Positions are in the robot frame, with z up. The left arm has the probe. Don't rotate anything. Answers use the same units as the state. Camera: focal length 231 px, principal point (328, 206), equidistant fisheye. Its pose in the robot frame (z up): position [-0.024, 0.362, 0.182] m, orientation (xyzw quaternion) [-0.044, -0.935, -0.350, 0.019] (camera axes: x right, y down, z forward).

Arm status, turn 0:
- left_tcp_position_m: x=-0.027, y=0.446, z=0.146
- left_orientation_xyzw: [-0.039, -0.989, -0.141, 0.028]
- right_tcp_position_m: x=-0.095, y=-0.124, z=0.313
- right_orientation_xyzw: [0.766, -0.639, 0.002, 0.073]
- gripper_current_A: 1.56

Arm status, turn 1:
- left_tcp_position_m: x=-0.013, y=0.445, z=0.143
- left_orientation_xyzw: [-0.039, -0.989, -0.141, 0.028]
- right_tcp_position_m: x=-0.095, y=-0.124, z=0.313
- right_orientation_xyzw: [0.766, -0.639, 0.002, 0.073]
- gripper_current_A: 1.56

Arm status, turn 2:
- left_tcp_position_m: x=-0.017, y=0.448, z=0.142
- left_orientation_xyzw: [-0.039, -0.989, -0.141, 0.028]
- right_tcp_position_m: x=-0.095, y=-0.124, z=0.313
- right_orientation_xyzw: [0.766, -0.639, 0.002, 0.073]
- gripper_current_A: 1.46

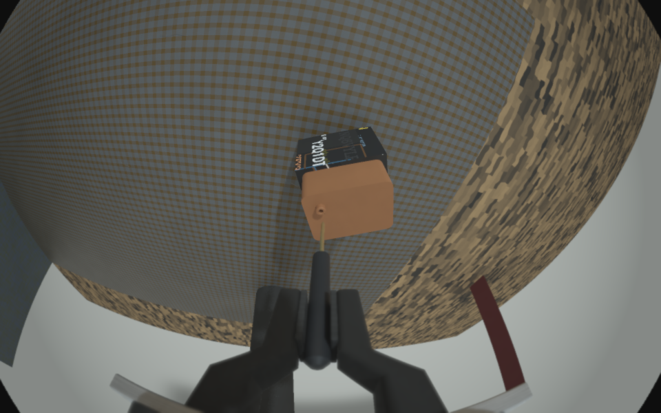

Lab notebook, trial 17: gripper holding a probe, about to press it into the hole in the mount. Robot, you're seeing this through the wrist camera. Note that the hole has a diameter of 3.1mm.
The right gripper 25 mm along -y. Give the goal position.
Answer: x=-0.095, y=-0.149, z=0.313
